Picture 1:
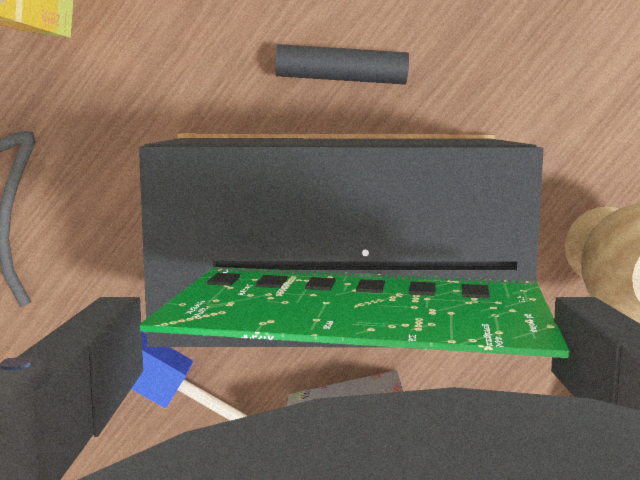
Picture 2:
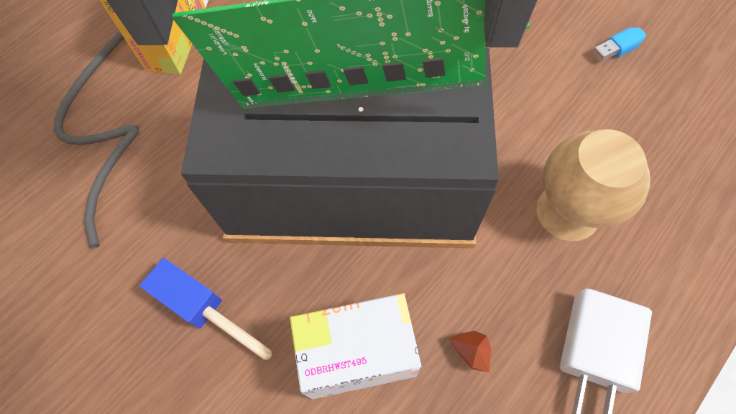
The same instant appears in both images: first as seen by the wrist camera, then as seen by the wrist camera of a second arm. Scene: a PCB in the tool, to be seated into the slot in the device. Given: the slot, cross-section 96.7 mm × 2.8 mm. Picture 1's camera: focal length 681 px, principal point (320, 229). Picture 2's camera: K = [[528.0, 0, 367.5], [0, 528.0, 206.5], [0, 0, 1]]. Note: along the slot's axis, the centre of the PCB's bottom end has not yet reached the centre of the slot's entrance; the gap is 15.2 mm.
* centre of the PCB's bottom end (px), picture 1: (368, 276)
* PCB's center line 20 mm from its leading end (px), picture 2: (346, 64)
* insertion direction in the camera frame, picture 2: [0.03, 0.40, 0.92]
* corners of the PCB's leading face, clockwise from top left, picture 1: (221, 267), (527, 280), (527, 285), (221, 272)
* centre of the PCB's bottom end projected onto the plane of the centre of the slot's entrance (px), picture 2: (360, 117)
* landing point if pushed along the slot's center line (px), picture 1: (365, 264)
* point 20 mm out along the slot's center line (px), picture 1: (369, 280)
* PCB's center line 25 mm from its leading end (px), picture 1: (357, 301)
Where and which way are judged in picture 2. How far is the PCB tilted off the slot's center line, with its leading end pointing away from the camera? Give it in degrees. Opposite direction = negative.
1
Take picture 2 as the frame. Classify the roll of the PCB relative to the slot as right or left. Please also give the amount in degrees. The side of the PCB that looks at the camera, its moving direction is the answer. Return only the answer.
0 degrees
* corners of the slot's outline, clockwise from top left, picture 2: (248, 114), (475, 117), (475, 122), (247, 119)
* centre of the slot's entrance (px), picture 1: (365, 265)
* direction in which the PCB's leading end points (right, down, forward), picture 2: [0.21, 0.36, 0.91]
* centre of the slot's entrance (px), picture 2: (360, 118)
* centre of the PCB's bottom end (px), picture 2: (358, 96)
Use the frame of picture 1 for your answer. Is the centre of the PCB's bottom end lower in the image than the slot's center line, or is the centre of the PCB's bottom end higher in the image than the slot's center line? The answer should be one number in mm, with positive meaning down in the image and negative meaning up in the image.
0
